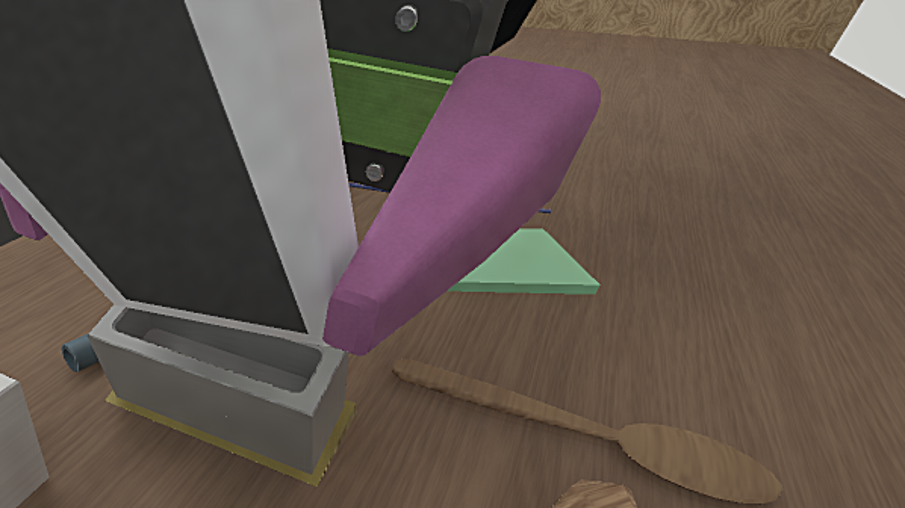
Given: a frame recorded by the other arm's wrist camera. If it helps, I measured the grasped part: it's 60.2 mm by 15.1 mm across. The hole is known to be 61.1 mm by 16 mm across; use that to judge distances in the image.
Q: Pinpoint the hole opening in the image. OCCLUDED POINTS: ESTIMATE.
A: (213, 338)
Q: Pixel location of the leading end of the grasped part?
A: (229, 298)
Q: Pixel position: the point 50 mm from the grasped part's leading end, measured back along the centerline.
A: (126, 118)
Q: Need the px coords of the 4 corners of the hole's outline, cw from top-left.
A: (140, 292), (325, 349), (301, 393), (110, 327)
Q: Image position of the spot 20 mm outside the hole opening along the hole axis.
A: (202, 285)
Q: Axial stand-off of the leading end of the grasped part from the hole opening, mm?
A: 26.9 mm
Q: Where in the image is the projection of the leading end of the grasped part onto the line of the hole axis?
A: (198, 264)
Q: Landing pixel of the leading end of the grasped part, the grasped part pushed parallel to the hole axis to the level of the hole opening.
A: (240, 371)
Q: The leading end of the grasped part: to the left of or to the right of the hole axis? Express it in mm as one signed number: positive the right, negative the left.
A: 5.8
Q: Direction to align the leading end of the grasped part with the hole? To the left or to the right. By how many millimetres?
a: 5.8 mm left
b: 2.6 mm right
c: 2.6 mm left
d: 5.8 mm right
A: a
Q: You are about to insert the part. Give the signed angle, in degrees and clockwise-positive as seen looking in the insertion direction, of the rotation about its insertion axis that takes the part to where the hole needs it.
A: +4°
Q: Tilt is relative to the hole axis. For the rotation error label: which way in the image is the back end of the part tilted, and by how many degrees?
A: Left, 13°
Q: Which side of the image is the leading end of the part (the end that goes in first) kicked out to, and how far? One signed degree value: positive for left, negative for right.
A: -13°
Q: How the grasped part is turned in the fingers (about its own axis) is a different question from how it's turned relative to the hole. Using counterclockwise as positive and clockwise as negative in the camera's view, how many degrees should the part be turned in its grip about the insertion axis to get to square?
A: -6°
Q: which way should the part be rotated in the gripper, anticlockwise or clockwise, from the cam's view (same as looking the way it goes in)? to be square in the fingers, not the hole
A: clockwise
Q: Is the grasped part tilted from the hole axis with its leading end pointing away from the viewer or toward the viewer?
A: away
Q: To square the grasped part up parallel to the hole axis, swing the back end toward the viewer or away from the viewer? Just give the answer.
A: away
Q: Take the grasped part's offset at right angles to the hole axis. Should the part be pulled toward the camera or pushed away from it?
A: pushed
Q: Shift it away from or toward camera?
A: Away
